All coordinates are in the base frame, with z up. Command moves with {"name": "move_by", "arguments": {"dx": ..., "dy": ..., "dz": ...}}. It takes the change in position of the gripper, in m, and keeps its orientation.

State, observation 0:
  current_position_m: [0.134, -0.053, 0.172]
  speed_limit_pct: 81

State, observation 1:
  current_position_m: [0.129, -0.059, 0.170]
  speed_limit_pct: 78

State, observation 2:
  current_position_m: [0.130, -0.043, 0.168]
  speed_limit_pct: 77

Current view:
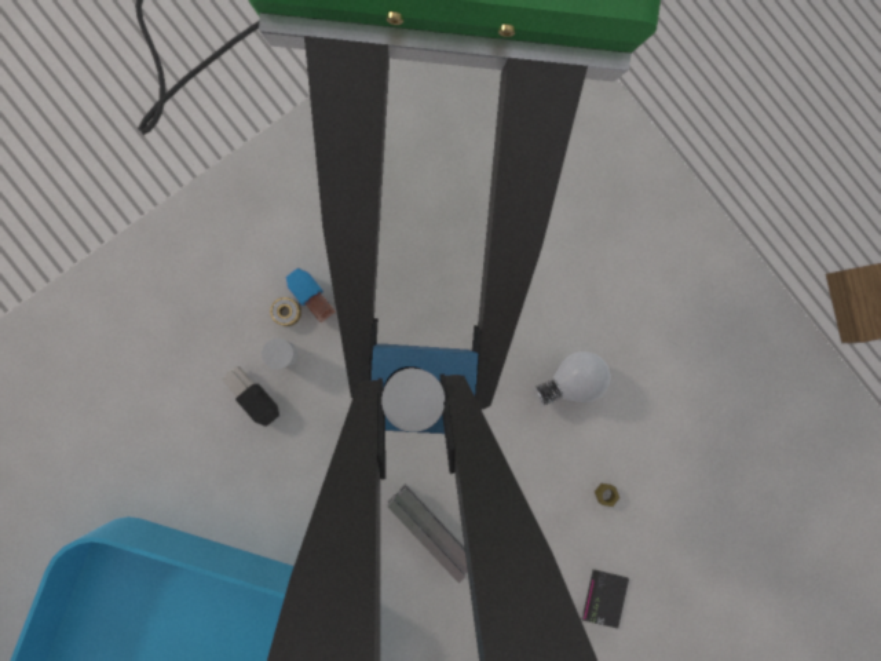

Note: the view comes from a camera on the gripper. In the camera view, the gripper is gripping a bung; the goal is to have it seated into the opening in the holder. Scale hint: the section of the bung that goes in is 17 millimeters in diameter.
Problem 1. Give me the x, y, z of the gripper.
[0.130, -0.043, 0.168]

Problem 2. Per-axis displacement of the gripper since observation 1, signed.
[0.001, 0.016, -0.002]

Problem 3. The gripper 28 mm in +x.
{"name": "move_by", "arguments": {"dx": 0.028, "dy": 0.000, "dz": 0.000}}
